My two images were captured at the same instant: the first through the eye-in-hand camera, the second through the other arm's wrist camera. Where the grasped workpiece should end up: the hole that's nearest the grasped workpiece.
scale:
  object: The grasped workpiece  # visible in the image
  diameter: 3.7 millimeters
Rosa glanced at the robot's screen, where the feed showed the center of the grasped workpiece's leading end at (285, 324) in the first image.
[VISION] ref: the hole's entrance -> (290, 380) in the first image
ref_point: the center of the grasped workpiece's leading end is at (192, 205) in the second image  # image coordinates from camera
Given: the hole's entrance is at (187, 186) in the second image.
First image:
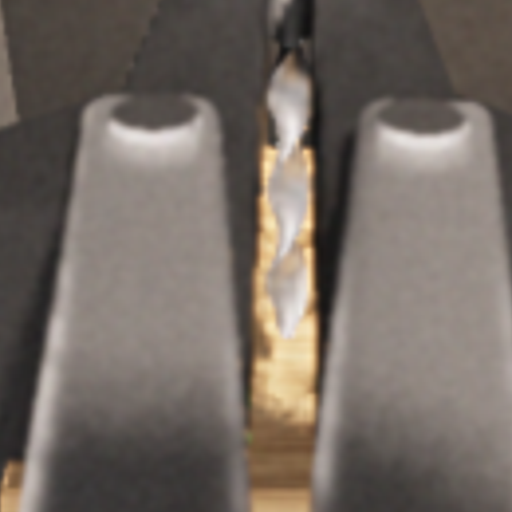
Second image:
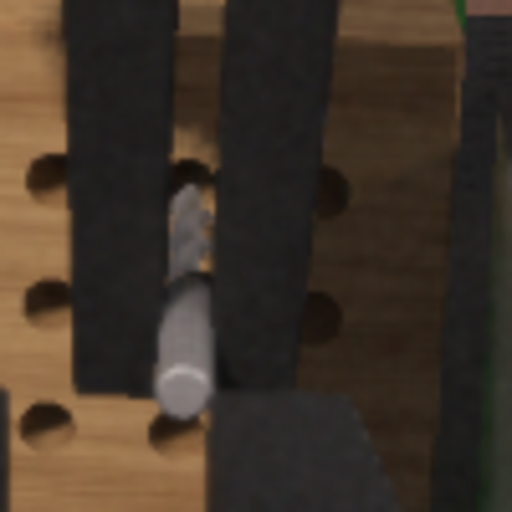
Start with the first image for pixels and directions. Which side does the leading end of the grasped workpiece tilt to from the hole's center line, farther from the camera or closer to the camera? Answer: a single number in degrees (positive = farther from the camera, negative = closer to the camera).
+4.0
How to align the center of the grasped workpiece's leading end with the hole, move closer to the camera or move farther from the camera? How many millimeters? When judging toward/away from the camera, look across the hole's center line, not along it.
0 mm
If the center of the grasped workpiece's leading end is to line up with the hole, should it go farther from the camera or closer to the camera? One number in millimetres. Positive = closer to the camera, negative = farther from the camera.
0
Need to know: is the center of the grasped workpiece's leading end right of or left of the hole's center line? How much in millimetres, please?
Left, 1 mm
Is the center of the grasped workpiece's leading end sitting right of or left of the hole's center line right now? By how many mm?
Left, 1 mm
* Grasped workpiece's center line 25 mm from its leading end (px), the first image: (289, 70)
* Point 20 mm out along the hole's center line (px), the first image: (294, 176)
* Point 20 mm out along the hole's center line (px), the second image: (182, 263)
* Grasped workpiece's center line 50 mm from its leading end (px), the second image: (183, 389)
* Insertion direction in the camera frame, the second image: [0.03, -0.27, 0.96]
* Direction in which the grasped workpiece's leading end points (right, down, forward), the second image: [0.03, -0.21, 0.98]
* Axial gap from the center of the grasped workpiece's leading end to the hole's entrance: 6 mm
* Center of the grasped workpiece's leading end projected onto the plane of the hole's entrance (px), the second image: (193, 185)
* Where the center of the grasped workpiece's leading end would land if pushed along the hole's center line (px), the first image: (284, 382)
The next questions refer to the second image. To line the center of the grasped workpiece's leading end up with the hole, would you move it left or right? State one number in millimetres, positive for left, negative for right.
+1
